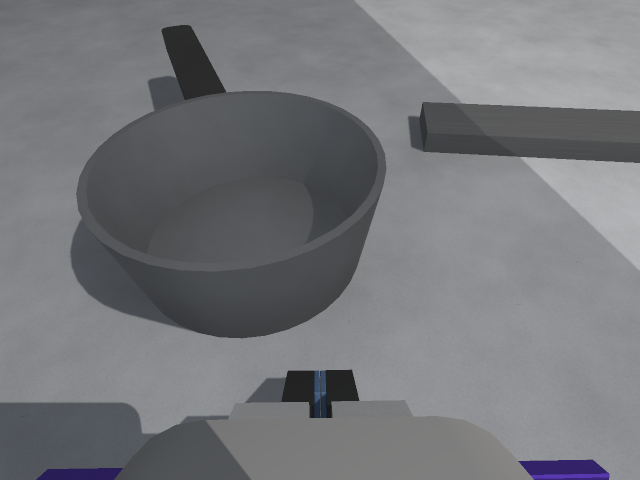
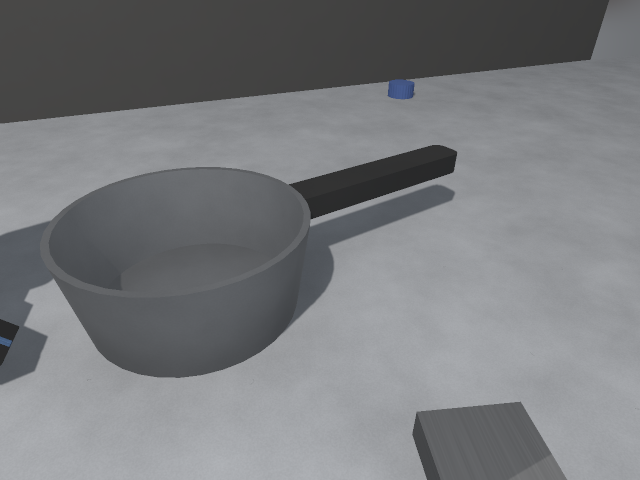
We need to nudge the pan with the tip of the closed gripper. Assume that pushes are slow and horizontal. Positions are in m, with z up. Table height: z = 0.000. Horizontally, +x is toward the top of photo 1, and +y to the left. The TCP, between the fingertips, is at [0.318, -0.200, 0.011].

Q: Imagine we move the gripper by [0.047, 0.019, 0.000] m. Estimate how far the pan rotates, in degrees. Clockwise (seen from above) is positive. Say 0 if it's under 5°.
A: 0
